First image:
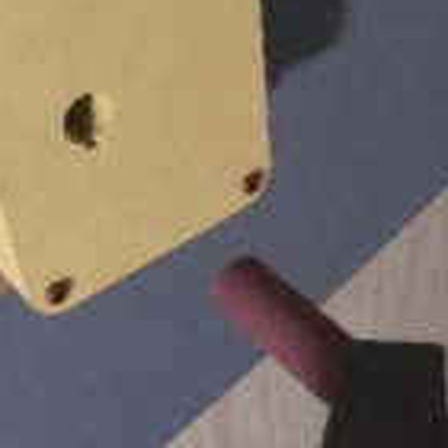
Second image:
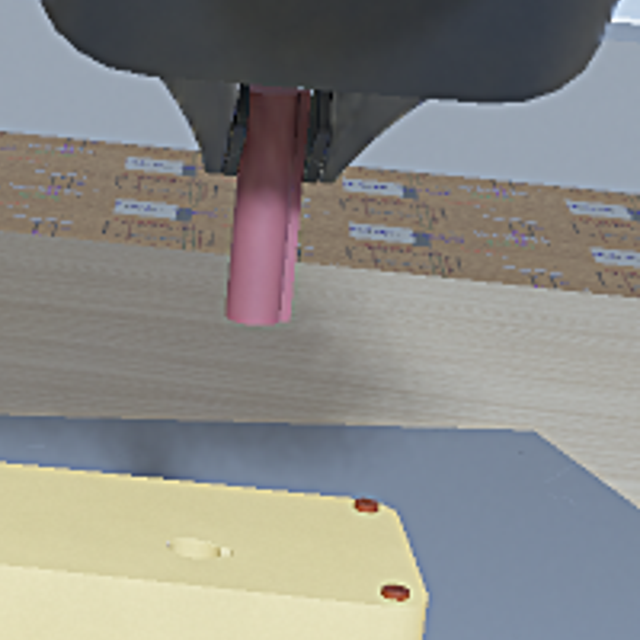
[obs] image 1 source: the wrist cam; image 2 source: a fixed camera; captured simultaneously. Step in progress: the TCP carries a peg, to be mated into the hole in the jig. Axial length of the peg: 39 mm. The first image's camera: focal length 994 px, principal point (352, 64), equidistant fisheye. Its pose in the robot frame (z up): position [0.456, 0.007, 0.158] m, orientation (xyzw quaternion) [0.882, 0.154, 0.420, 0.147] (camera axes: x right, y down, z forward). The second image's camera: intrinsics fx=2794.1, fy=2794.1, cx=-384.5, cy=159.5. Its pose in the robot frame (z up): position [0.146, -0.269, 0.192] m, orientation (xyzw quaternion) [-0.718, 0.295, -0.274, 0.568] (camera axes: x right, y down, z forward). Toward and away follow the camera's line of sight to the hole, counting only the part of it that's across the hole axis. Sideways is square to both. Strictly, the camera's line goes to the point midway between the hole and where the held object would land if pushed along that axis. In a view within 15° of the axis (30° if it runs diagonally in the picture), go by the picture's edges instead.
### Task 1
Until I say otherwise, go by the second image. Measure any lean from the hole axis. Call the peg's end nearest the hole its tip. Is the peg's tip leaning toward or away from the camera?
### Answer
It's leaning away from the camera.
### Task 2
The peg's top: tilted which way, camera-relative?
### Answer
Toward the camera.
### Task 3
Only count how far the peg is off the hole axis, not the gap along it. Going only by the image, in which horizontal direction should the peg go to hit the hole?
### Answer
Leftward
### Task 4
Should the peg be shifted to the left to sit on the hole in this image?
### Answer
Yes
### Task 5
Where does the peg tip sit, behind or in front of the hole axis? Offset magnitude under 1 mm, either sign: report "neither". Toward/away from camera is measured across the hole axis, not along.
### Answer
In front
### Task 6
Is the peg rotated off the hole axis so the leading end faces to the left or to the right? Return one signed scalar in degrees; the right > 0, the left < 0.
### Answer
1
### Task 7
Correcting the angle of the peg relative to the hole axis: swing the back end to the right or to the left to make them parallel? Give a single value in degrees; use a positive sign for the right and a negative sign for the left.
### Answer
1
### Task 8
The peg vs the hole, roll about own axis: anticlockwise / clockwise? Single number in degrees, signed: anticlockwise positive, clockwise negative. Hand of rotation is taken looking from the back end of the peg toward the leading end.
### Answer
0
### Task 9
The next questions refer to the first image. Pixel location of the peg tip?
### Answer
(237, 282)
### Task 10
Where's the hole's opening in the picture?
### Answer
(88, 118)
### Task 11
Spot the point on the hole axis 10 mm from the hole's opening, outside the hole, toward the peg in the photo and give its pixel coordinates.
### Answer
(120, 145)
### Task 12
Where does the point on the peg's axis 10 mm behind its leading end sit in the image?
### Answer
(281, 321)
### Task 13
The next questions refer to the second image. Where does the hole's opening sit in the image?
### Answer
(195, 548)
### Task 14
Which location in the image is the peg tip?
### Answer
(252, 317)
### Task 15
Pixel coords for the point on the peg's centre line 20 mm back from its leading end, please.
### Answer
(262, 202)
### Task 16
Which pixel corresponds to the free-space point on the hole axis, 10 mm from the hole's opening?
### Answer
(200, 493)
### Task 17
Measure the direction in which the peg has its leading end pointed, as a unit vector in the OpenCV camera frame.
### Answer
[-0.03, 0.97, 0.24]
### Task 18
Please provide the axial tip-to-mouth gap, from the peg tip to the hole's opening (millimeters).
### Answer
42.6 mm
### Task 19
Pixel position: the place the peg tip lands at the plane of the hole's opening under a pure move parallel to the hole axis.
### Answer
(226, 556)
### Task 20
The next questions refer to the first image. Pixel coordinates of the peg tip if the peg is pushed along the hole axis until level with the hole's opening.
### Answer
(81, 149)
